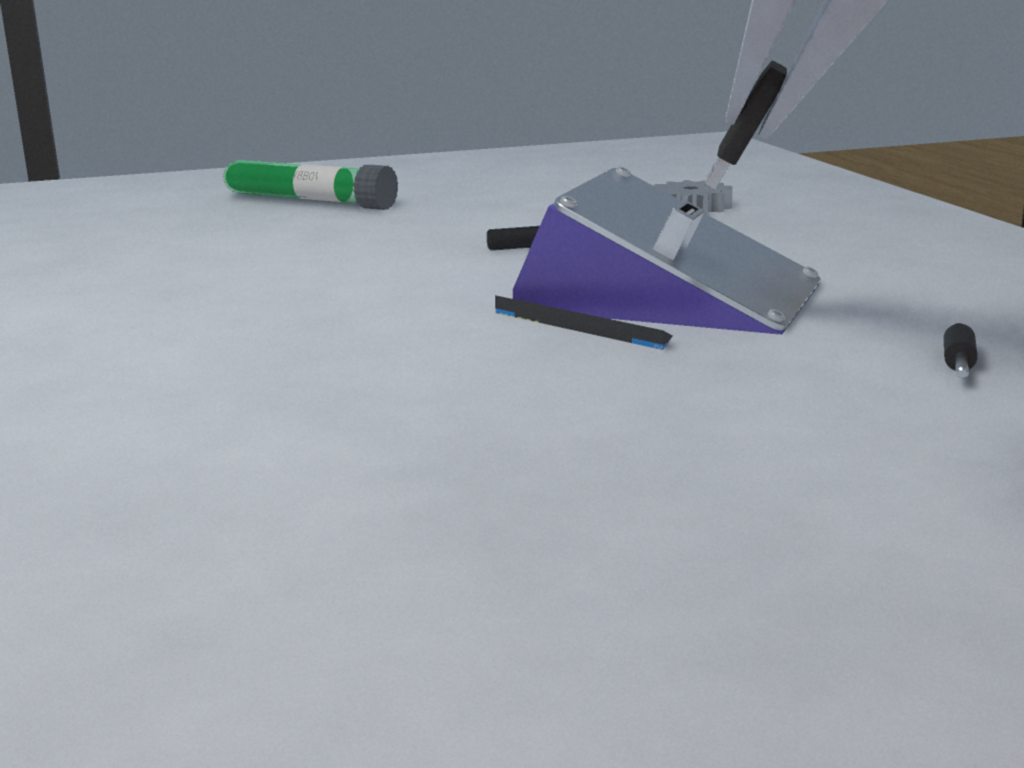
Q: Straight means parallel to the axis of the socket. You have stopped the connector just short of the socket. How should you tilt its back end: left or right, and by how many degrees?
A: Left, 4°
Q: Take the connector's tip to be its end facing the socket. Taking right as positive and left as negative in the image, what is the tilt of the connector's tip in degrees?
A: -4°
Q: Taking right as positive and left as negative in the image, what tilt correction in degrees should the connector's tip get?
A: 4°
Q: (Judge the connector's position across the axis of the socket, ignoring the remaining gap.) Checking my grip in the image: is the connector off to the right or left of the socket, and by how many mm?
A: Right, 3.1 mm
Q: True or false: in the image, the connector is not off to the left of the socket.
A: True
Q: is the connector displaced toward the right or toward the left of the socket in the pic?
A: toward the right
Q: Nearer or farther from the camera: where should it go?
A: farther
